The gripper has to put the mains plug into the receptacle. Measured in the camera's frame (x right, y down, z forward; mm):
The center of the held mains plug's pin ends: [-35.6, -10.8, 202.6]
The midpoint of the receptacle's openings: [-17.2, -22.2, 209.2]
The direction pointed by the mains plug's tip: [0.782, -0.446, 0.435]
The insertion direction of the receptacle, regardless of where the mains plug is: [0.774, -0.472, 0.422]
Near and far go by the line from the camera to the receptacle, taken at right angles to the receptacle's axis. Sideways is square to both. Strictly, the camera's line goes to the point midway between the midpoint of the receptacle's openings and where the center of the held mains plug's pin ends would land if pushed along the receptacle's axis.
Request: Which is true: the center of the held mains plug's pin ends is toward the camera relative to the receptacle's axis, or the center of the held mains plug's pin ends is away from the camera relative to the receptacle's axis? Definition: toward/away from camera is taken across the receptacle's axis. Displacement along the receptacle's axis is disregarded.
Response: away

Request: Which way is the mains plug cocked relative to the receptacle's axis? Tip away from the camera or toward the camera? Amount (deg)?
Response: 1° away

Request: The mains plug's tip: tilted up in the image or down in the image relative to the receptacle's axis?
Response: down

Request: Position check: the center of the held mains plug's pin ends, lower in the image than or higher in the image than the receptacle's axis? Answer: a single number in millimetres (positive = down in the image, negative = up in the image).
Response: 0.6
